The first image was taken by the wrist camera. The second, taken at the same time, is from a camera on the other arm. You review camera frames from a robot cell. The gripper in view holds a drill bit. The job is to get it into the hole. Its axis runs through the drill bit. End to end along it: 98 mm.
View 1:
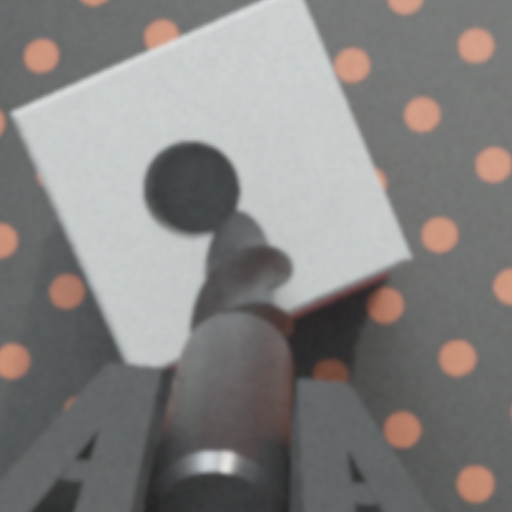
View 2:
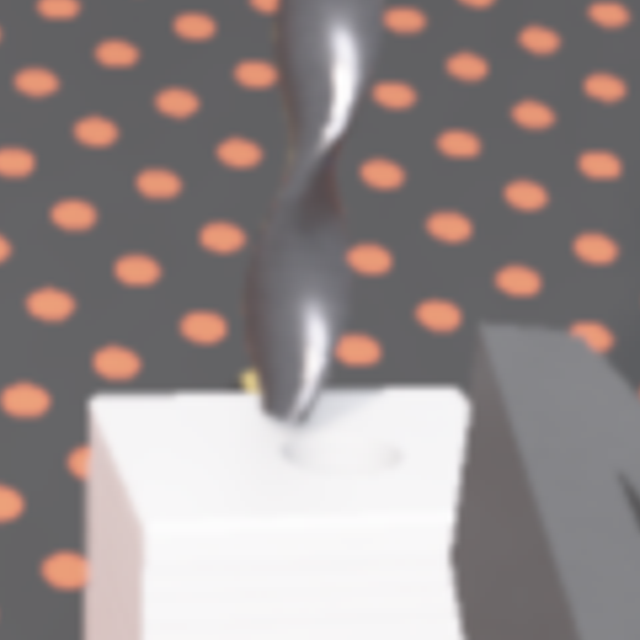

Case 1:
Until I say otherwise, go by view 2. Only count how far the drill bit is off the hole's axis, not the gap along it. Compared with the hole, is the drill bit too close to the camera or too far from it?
Too far
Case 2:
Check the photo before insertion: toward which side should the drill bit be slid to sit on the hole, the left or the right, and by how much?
The right, 6 mm
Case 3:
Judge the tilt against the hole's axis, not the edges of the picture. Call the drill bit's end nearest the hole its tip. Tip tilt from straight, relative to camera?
9° toward the camera.
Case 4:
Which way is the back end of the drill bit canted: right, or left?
It's canted right.
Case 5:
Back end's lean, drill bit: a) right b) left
a
